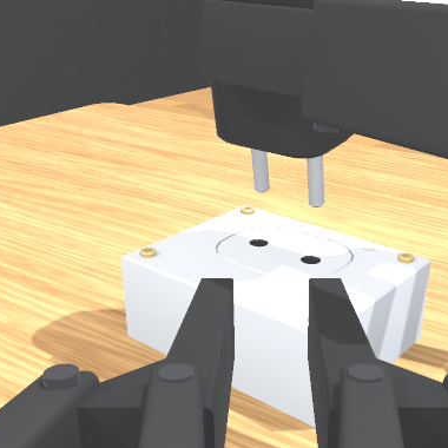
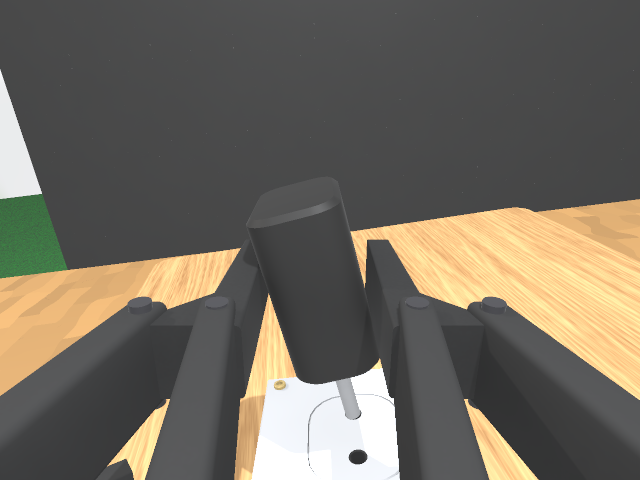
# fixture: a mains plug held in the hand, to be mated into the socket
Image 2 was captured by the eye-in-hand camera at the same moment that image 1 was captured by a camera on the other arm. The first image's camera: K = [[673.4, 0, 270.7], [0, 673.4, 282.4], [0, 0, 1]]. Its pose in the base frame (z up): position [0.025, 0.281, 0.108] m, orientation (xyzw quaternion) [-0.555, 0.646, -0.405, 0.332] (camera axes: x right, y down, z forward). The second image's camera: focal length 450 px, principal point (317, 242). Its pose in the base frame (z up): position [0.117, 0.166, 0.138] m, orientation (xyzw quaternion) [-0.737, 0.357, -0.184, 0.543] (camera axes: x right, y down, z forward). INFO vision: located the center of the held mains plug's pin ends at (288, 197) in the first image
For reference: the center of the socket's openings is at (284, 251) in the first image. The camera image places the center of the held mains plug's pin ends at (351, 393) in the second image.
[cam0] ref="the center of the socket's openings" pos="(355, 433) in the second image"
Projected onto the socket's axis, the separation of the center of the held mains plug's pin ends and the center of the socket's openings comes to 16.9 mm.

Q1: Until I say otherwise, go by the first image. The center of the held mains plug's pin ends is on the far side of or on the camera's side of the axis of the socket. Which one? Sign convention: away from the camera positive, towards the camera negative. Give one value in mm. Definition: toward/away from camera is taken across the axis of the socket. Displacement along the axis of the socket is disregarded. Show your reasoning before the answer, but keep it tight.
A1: The first image: tip at (288, 197), socket at (284, 251)
The second image: tip at (351, 393), socket at (355, 433)
Let g be the gap along the axis, d the offset away from the first image's camera, and s the offset to the right in the first image
s ≈ 0.8 mm
In the first image it looks 15.2 mm out along the axis: 0.91 g + 0.41 d = 15.2
In the second image it looks 0.0 mm across the axis (right is positive): 0.81 d + 0.58 s = 0.0
Solving: g = 17.0 mm, d = -0.6 mm
So: -0.6

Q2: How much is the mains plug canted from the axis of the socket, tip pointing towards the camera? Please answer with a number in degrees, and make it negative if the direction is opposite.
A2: -6

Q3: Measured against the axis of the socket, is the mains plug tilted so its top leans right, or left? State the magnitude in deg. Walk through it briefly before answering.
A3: Tip at (288, 197)
50 mm back along its center line: (276, 9)
If it were straight, that would be at (295, 6)
The difference has a component of 18.2 px left
At about 4.08 px/mm, that's 18.2 / 4.08 = 4.5 mm
Its top leans asin(4.5 / 50) = 5° that way, so its tip points right
So: 5° left

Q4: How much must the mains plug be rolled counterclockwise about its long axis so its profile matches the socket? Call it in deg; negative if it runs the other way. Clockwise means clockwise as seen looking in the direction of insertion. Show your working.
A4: Across its tip, its midline runs from (256, 188) to (323, 206)
Matched to the socket, that would run from (256, 188) to (323, 206)
So it's rolled about 0°
So: 0
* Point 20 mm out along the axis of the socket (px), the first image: (286, 186)
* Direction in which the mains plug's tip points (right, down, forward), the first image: [0.07, 0.84, 0.54]
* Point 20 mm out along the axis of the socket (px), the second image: (349, 383)
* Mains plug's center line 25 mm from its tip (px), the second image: (331, 326)
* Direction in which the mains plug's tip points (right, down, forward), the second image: [0.26, 0.91, 0.33]
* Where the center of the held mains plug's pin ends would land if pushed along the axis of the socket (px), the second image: (356, 436)
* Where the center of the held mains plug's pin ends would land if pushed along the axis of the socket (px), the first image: (287, 252)

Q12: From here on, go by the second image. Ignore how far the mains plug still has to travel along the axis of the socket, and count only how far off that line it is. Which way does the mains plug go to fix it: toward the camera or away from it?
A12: Away from the camera, 1.0 mm.
